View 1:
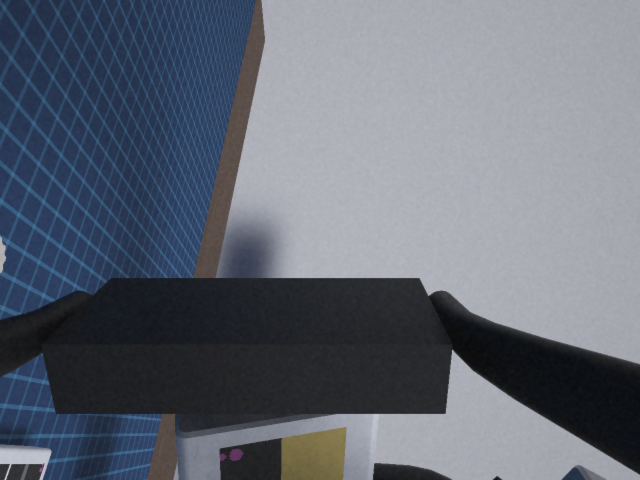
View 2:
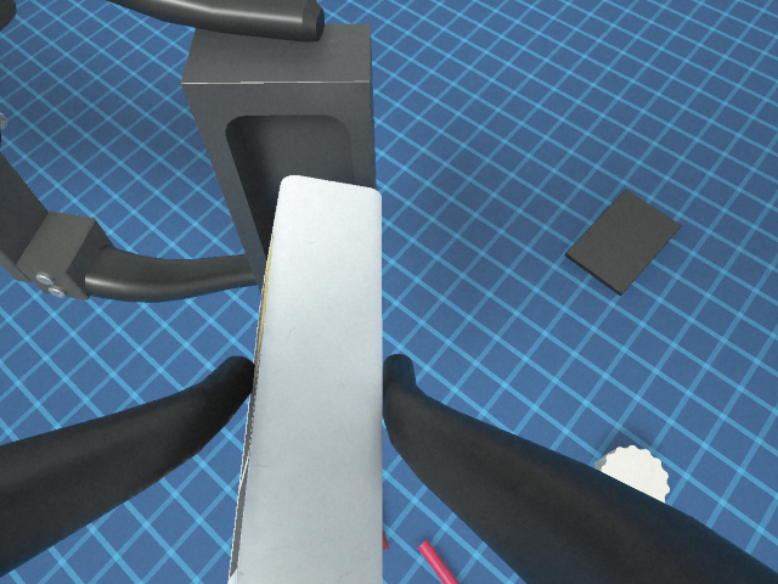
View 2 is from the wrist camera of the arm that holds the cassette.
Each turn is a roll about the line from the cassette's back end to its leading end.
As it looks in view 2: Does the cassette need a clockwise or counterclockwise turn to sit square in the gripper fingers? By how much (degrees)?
Counterclockwise, 16°

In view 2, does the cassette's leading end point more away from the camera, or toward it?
Away

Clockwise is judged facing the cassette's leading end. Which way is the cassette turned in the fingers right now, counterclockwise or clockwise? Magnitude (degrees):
Counterclockwise, 16°
